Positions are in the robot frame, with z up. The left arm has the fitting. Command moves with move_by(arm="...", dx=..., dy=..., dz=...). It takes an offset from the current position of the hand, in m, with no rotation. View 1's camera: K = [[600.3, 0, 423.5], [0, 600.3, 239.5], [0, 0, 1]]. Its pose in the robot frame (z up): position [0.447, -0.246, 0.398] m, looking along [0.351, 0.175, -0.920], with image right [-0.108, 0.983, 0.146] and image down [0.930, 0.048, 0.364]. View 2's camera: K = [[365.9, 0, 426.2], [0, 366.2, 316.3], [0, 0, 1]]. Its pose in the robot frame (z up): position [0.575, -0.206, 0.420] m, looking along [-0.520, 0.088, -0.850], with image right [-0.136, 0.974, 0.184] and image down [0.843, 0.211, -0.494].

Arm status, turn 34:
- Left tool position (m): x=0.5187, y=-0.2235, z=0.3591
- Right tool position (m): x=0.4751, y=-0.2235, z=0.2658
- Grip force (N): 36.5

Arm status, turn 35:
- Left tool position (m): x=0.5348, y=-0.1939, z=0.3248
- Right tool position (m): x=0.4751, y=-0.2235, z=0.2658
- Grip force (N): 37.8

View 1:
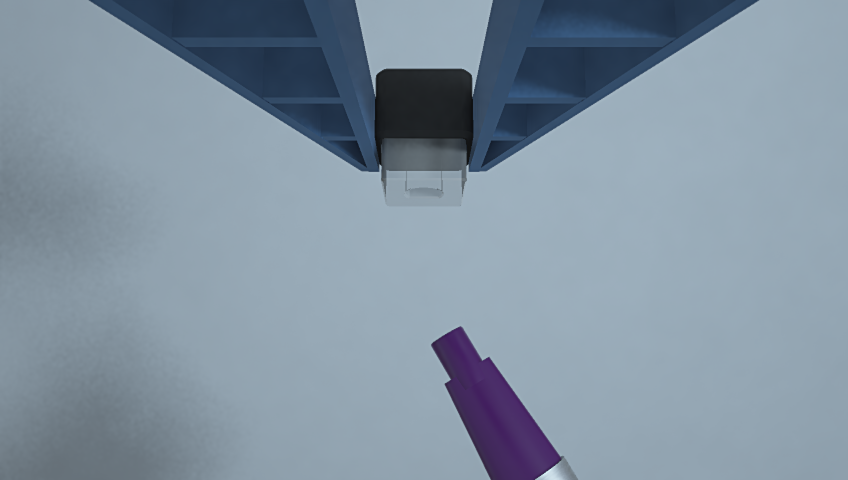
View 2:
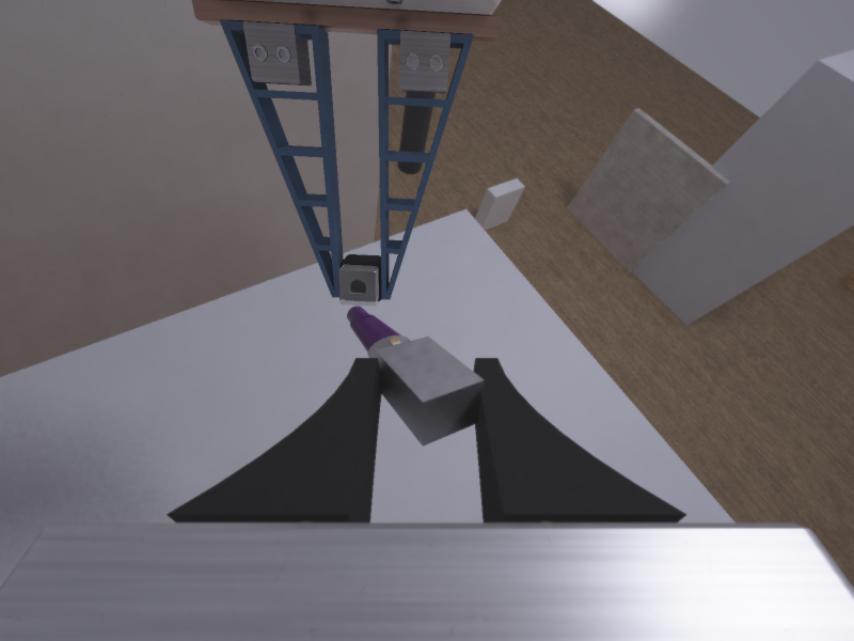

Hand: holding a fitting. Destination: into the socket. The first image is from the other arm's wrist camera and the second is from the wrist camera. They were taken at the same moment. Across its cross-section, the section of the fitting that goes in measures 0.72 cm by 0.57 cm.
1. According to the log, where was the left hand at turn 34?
x=0.5187, y=-0.2235, z=0.3591
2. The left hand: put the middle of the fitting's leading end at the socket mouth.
move_by(arm="left", dx=-0.0232, dy=-0.0044, dz=-0.0172)
